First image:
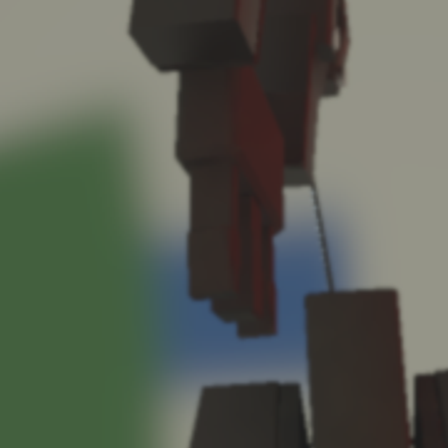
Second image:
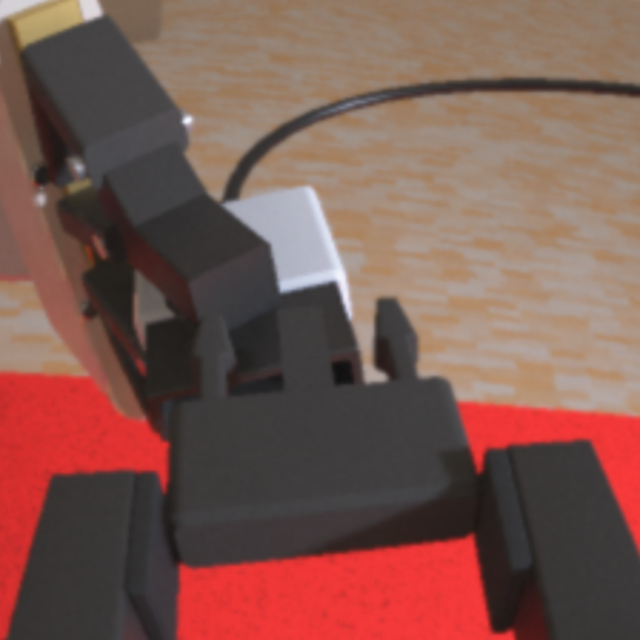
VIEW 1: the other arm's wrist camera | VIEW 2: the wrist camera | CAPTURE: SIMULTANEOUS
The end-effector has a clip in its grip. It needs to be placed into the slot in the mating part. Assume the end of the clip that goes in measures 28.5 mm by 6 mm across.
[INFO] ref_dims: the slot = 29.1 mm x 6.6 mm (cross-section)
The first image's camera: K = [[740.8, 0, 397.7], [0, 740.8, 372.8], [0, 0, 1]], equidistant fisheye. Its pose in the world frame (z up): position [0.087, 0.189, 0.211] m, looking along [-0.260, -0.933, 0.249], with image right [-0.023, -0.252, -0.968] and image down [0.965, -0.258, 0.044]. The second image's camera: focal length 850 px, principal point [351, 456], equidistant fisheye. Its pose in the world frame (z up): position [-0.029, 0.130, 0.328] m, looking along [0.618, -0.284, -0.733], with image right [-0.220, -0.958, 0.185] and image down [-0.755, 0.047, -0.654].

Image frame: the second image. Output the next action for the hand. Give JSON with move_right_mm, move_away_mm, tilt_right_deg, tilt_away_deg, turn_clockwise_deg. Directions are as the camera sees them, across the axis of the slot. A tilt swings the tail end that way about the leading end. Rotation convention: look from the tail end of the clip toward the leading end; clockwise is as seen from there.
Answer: {"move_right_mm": -7.9, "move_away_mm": 15.9, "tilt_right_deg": 4, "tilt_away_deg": 0, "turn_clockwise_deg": -5}

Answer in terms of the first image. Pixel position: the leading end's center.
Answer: [237, 318]

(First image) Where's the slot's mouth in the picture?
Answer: [353, 334]

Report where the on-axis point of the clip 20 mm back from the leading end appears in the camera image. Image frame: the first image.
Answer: [235, 185]

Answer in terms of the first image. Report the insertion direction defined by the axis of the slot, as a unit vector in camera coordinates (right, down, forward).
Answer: [0.08, 0.97, -0.24]

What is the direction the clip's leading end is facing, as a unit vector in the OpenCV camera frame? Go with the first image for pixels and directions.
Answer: [0.07, 0.98, -0.17]

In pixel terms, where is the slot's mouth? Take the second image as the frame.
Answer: [258, 396]

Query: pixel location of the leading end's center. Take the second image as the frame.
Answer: [300, 323]

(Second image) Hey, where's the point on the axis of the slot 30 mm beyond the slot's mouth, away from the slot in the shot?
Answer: [287, 552]

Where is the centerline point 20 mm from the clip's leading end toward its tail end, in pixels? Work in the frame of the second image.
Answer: [313, 428]

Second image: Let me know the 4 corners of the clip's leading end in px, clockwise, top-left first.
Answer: [200, 315], [397, 296], [396, 332], [206, 352]

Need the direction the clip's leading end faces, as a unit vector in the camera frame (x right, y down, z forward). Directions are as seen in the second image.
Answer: [-0.12, -0.71, 0.70]

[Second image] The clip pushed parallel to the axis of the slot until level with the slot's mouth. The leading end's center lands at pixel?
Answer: [293, 298]

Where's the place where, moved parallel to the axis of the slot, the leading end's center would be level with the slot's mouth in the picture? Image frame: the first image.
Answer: [238, 361]
